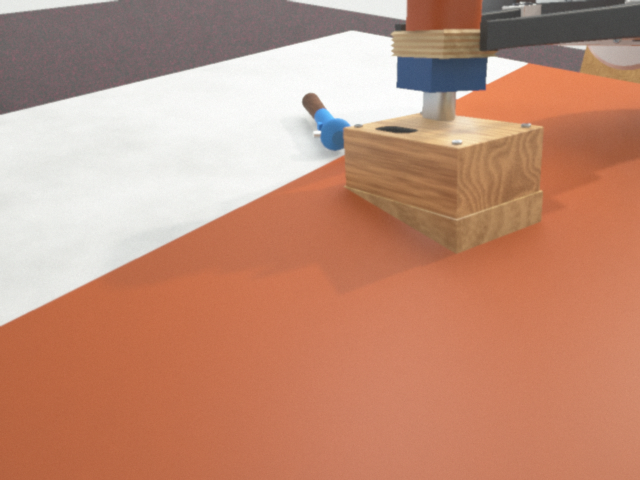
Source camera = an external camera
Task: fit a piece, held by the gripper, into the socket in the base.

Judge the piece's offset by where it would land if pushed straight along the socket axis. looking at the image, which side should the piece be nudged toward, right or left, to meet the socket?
left

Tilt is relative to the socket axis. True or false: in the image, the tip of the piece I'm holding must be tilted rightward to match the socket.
True

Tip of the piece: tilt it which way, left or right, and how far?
3° to the right

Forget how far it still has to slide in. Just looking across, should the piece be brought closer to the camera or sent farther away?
closer

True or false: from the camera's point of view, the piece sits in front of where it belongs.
False

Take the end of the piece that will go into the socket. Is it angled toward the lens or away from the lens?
Toward the lens

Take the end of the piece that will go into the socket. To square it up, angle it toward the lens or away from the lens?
Away from the lens
